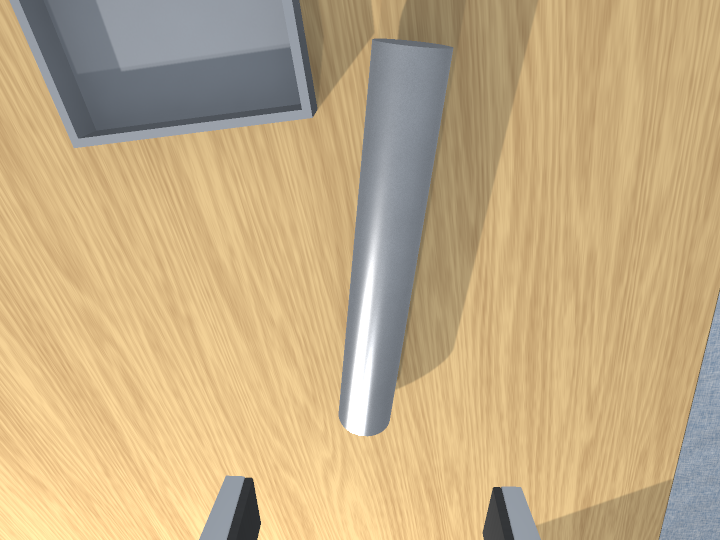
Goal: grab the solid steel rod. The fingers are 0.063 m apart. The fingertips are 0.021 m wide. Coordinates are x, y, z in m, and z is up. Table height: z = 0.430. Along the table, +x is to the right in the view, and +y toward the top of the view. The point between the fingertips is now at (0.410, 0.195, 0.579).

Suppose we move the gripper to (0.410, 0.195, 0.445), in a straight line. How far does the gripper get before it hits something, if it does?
All the way

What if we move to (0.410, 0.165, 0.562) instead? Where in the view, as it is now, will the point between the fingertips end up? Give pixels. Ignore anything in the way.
(371, 510)
